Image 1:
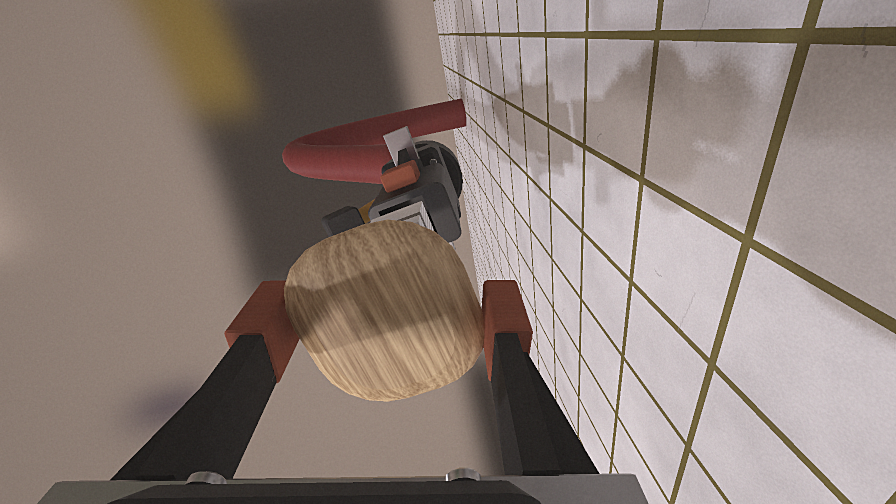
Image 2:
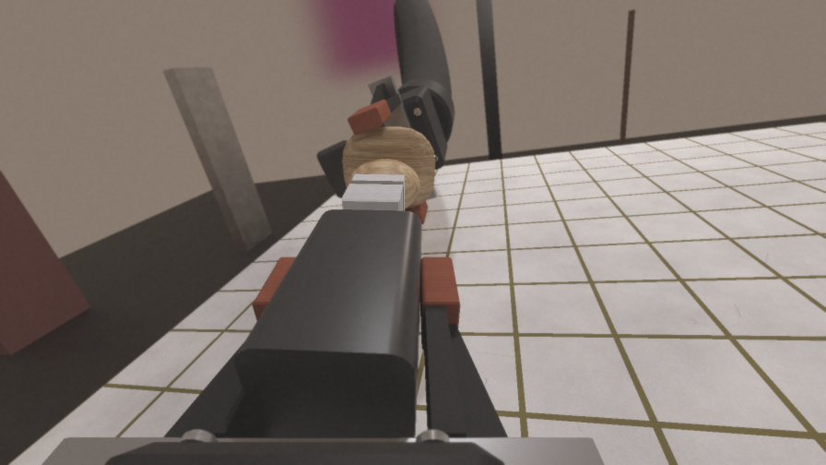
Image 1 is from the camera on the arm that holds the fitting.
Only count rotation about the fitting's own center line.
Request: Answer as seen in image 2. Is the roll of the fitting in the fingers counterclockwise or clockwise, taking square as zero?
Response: clockwise
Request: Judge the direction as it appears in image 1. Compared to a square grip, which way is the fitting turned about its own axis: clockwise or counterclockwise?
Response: counterclockwise
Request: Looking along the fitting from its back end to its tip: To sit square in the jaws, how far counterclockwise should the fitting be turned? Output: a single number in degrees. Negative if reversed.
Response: -21
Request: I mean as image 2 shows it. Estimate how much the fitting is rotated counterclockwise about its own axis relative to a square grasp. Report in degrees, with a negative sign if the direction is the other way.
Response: -21
